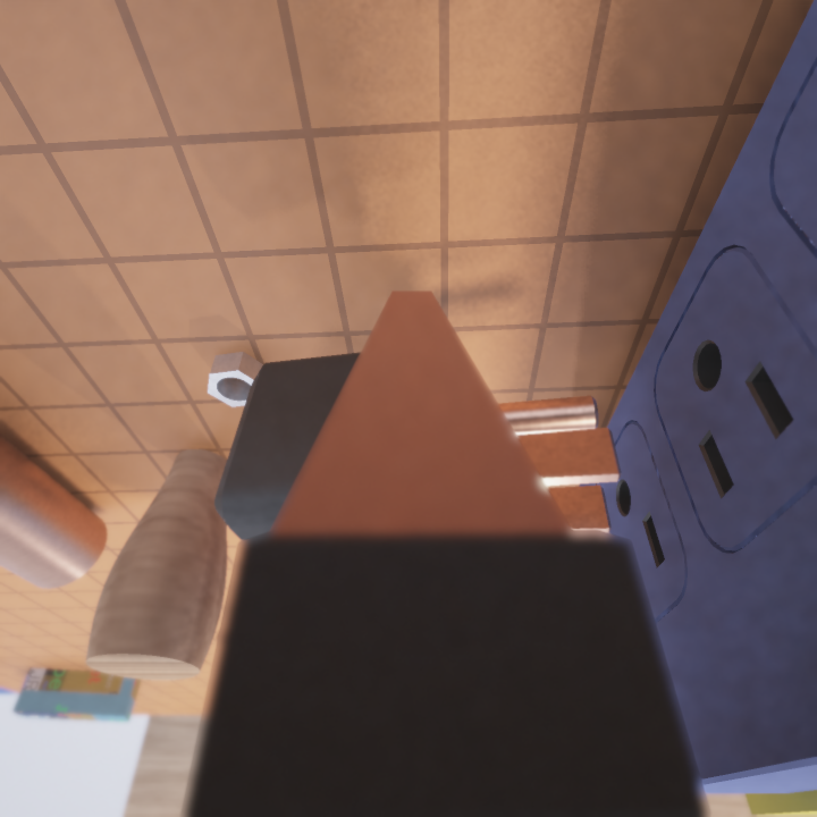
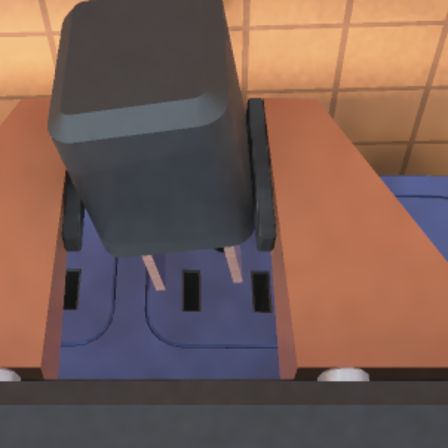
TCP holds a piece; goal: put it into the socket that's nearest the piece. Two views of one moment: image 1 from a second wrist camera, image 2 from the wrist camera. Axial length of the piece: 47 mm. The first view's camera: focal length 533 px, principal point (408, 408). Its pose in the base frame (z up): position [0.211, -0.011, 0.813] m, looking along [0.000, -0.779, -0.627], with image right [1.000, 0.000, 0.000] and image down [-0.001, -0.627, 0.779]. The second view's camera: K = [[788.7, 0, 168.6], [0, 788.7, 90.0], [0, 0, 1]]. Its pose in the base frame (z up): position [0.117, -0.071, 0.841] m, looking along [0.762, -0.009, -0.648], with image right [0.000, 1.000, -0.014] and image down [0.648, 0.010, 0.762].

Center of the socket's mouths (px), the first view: (723, 400)
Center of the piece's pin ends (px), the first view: (603, 448)
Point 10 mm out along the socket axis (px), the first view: (642, 400)
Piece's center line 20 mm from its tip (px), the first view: (448, 459)
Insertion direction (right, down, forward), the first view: [1.00, 0.00, 0.00]
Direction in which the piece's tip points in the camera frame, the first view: [0.98, -0.09, -0.19]
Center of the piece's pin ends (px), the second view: (198, 243)
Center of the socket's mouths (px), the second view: (225, 265)
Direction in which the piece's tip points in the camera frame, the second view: [0.20, 0.68, 0.71]
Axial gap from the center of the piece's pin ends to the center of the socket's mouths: 14 mm
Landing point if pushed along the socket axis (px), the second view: (196, 281)
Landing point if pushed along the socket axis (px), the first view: (713, 448)

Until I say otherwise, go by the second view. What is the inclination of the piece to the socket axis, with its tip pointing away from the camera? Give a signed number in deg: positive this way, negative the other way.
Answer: -2

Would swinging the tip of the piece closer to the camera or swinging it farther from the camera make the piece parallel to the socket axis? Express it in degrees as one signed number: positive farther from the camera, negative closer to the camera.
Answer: +2

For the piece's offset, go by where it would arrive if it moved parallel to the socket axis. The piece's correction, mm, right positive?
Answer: 5 mm

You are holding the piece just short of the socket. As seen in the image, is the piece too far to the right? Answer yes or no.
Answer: No

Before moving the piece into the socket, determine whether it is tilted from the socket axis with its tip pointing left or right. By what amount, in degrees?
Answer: 12° right

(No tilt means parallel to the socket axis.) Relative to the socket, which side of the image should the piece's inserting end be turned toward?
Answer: Left

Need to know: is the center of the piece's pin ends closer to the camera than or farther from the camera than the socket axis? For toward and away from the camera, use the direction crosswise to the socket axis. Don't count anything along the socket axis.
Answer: Closer

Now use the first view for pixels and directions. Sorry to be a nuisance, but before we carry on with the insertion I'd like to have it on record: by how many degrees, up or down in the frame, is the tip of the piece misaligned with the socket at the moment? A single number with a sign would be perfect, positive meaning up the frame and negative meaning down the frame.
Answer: +5°

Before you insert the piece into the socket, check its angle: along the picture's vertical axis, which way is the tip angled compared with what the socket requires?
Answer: Up
